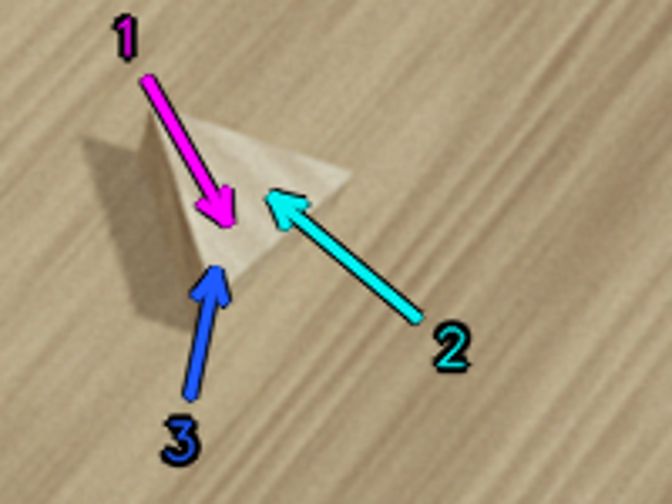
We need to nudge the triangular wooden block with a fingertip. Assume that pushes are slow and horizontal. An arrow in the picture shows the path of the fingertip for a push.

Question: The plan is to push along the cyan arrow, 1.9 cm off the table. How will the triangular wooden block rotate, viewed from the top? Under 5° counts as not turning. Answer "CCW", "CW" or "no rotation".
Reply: CCW
